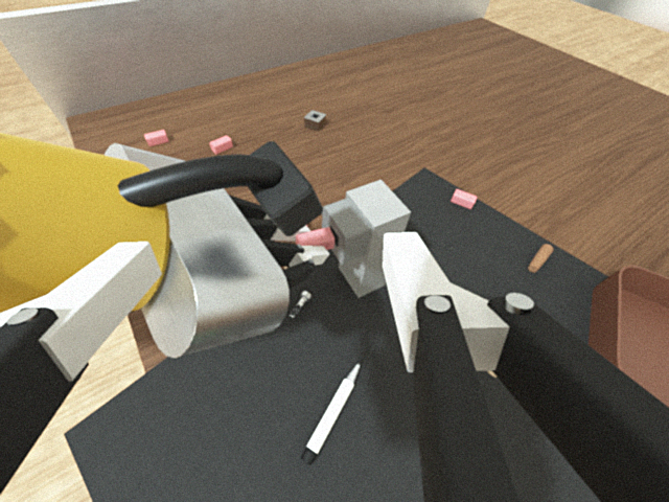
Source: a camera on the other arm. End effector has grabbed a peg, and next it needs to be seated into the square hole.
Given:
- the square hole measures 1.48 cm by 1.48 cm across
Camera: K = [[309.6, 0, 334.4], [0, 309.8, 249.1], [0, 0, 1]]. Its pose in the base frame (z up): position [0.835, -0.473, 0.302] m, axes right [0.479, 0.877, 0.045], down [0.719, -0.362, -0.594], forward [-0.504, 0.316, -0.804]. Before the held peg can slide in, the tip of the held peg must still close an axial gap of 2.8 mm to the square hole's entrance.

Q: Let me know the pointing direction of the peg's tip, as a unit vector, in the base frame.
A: [0.13, 0.99, -0.02]

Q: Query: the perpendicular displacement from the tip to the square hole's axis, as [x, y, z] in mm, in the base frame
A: [0.0, 0.0, -0.1]

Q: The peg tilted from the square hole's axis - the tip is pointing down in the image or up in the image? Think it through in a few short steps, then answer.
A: Tip at [331, 237]
20 mm back along its center line: [308, 243]
If it were straight, that would be at [309, 246]
The difference has a component of 2.9 px up in the image
At about 1.21 px/mm, that's 2.9 / 1.21 = 2.4 mm
Its rear end leans asin(2.4 / 20) = 7° that way, so its tip points down in the image
Answer: down

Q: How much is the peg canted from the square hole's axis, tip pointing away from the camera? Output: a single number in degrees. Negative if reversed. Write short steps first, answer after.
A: If it were straight, the peg would be seen about 71° from end-on
It's seen about 75° from end-on
Its rear end leans 75 - 71 = 4° farther from the camera, so its tip points closer to the camera
Answer: -4

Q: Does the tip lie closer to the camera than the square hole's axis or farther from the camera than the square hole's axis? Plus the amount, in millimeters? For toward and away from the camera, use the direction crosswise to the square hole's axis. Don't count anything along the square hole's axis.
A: Can't tell exactly from this view: somewhere between 8.0 mm closer and 3.0 mm farther. I'd look again from closer, or from another side.

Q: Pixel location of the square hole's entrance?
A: [334, 236]

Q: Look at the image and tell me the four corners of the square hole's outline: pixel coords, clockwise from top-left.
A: [330, 225], [338, 237], [337, 248], [329, 236]

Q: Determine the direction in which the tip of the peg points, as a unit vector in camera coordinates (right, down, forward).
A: [0.93, -0.25, 0.27]

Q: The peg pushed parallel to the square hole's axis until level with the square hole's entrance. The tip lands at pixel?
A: [334, 236]
